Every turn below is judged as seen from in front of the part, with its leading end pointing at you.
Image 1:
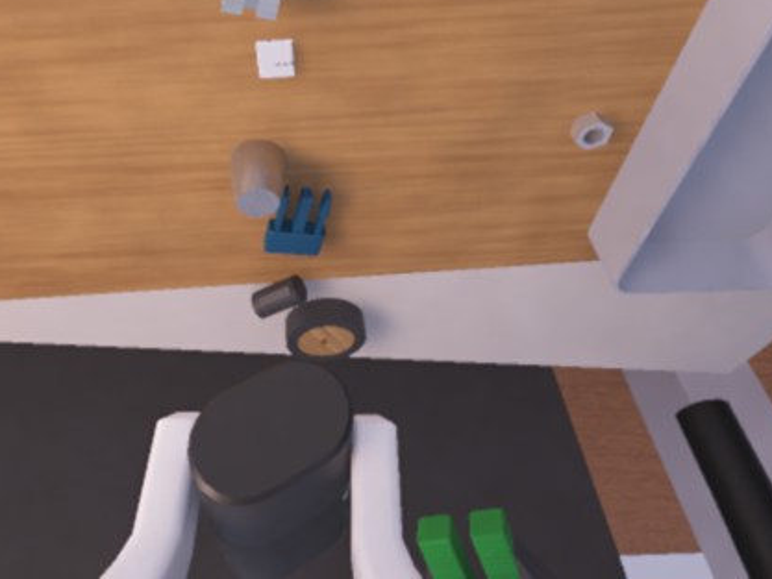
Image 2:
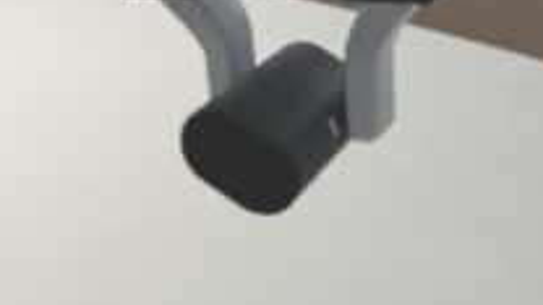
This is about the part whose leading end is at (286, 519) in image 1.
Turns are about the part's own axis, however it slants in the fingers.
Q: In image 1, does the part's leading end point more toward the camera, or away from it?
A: Away

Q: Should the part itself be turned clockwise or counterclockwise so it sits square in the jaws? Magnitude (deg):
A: Counterclockwise, 31°

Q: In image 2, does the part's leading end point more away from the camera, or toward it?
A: Toward
